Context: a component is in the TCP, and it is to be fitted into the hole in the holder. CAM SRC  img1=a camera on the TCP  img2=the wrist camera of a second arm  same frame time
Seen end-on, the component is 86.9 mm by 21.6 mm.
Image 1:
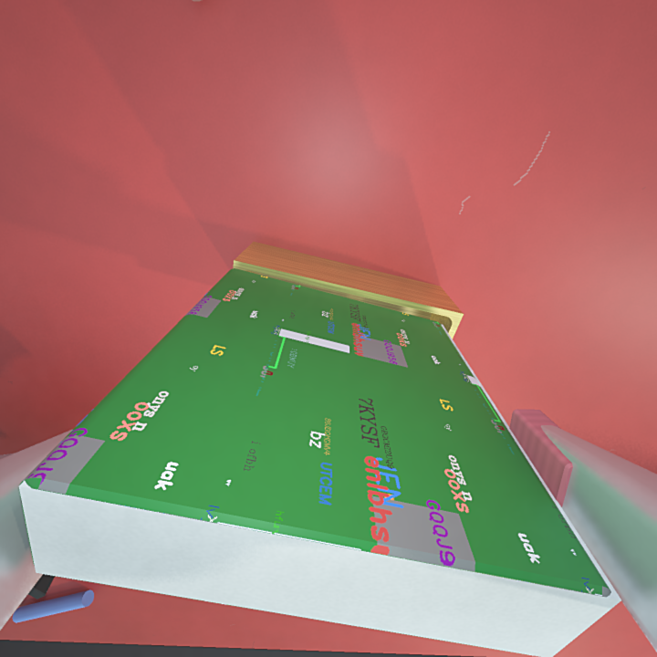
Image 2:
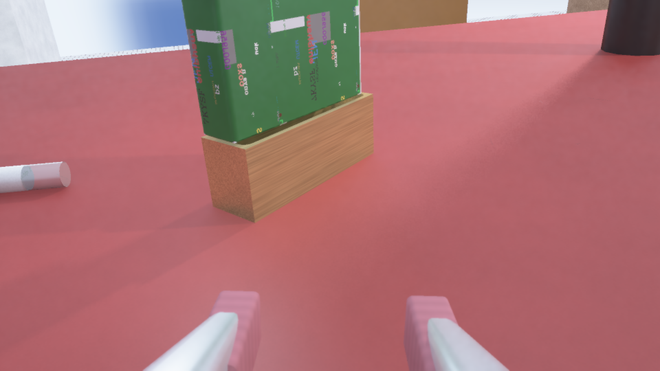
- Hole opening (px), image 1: [343, 319]
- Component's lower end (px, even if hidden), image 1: [332, 319]
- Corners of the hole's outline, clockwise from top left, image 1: [239, 268], [454, 318], [434, 363], [233, 319]
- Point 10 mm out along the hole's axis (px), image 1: [343, 329]
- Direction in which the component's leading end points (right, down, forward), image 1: [0.02, -0.44, 0.90]
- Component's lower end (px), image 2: [290, 112]
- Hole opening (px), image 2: [296, 113]
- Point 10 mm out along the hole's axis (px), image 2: [294, 92]
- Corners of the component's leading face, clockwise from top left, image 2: [203, 134], [331, 88], [360, 93], [233, 143]
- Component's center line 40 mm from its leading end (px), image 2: [282, 23]
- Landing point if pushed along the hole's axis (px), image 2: [290, 115]
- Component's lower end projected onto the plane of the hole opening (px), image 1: [332, 317]
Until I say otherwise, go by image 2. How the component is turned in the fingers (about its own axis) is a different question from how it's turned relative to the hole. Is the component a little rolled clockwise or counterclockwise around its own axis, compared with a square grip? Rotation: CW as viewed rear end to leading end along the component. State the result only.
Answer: Clockwise
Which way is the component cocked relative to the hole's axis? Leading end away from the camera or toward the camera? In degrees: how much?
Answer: 0°
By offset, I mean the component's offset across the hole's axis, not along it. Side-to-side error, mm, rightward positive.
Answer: -2.8 mm
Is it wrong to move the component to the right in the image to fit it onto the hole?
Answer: No
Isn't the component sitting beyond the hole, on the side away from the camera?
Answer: No
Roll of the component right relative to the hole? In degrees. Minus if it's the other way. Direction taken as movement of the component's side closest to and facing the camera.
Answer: -2
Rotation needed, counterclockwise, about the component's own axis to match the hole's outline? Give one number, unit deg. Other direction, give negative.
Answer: 2
